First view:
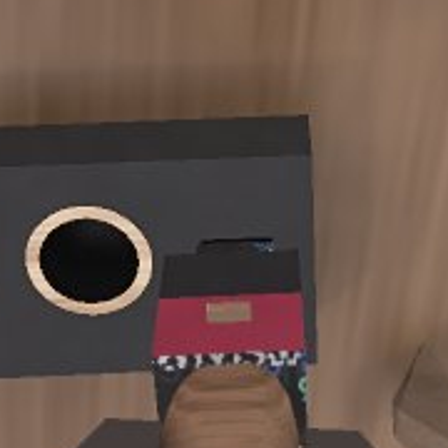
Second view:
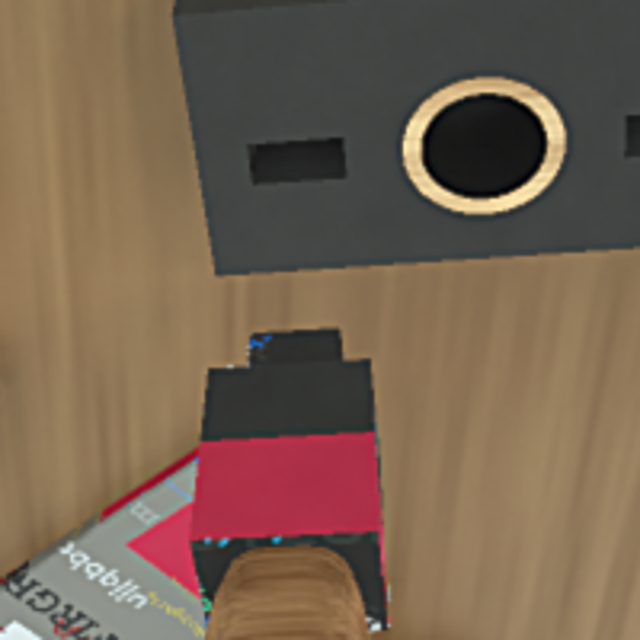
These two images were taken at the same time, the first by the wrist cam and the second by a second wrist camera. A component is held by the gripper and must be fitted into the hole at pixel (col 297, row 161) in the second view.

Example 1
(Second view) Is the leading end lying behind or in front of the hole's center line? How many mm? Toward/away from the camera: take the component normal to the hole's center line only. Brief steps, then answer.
The second view: leading end at (297, 344), hole at (297, 161)
The first view: leading end at (235, 255), hole at (235, 255)
Let g be the gap along the axis, d the offset away from the second view's camera, and s the offset to the right in the second view
s ≈ 0.7 mm
In the second view it looks 23.0 mm out along the axis: 0.55 g + 0.84 d = 23.0
In the first view it looks 0.1 mm out along the axis: 0.5 g - 0.86 d - 0.05 s = 0.1
Solving: g = 22.3 mm, d = 12.8 mm
=> 12.8 mm behind
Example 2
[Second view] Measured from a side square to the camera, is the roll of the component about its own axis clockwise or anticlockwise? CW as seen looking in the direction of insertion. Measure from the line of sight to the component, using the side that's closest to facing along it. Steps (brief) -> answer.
Across its leading end, its midline runs from (254, 347) to (340, 342)
Square to the camera, that would run from (253, 343) to (340, 346)
So it's rolled about 7° anticlockwise
=> Anticlockwise
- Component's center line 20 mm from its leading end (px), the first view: (233, 328)
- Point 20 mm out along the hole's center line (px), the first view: (233, 318)
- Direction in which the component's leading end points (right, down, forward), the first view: [-0.06, -0.47, 0.88]
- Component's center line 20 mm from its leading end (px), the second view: (294, 463)
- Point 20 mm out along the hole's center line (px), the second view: (294, 251)
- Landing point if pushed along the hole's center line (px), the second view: (299, 238)
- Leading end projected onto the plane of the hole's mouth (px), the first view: (236, 188)
